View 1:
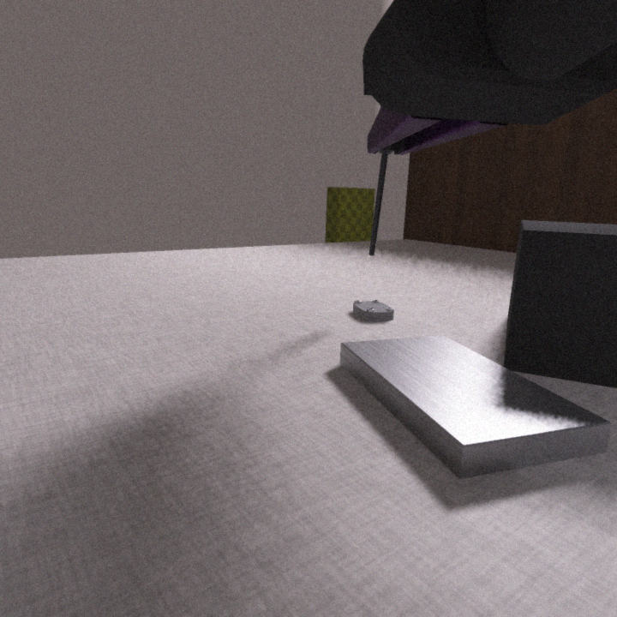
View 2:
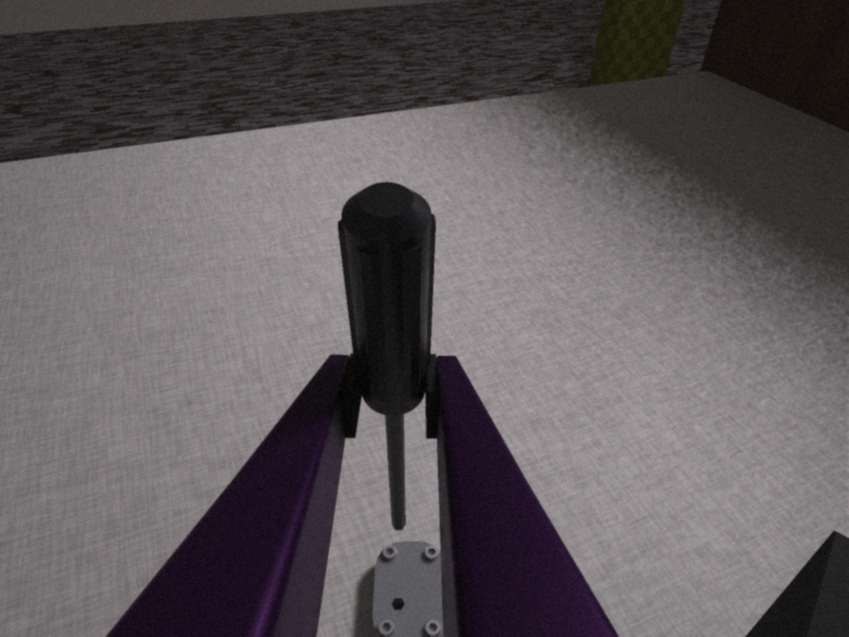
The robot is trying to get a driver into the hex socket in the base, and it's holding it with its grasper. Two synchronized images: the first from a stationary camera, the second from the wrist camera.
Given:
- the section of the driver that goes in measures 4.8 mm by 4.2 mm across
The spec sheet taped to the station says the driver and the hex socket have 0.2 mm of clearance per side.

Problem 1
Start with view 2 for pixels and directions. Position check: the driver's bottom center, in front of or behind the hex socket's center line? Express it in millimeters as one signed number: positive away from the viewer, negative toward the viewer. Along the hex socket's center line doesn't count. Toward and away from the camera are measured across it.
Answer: 6
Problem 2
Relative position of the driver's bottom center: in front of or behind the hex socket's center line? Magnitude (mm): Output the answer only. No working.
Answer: behind, 6 mm
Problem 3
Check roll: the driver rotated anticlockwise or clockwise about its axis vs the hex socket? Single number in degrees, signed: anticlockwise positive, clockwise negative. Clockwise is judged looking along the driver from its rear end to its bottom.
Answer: 0
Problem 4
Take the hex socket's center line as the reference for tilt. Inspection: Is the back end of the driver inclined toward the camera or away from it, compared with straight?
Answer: The back end is inclined 10° toward the camera.
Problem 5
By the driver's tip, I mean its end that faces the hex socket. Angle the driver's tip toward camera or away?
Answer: toward
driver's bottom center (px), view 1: [371, 255]
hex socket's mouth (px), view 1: [370, 308]
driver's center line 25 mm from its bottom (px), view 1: [375, 225]
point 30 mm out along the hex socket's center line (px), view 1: [373, 272]
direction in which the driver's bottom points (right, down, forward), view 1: [-0.07, 0.91, 0.40]
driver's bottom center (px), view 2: [398, 524]
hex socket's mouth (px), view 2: [398, 603]
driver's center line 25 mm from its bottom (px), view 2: [397, 493]
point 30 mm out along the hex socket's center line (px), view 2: [397, 563]
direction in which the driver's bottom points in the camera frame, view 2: [-0.02, 0.64, 0.76]
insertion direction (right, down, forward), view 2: [-0.02, 0.77, 0.64]
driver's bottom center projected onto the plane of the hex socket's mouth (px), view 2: [399, 587]
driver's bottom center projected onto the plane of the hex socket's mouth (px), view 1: [368, 306]
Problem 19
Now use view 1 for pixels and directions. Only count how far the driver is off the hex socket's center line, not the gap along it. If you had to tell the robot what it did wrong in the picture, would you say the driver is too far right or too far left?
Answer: I'd say it's too far left.
